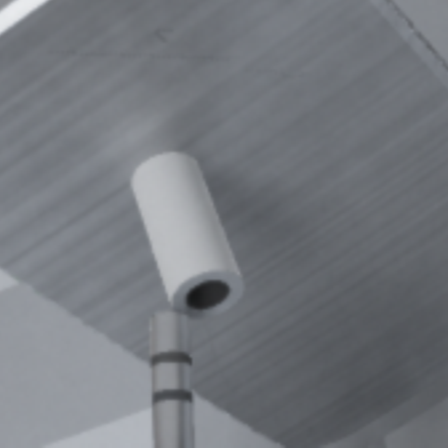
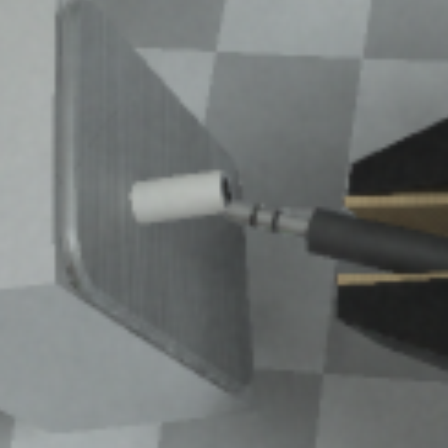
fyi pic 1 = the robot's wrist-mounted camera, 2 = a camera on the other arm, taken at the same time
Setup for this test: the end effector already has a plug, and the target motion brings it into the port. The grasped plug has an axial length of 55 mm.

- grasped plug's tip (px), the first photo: (169, 314)
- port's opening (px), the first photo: (207, 294)
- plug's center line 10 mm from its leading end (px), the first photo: (173, 420)
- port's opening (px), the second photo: (226, 190)
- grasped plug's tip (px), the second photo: (228, 209)
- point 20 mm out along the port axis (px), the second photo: (348, 173)
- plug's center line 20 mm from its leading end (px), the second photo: (350, 238)
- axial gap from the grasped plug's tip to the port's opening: 0.6 mm
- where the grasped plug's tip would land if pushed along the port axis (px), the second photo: (225, 209)
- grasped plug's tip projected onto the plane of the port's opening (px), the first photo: (168, 309)
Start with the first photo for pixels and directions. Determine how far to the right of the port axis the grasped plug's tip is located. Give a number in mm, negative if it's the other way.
-3.7
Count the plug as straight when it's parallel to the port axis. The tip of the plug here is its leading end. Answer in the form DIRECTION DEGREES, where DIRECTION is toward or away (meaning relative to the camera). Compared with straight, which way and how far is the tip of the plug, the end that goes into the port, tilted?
toward 14
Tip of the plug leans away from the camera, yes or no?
No
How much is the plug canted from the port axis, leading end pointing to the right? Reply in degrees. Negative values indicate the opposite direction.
15
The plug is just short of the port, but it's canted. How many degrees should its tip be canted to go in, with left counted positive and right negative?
+15°
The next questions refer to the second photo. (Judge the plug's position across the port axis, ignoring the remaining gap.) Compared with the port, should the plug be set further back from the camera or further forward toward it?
Further back
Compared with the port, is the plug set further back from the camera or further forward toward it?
Further forward
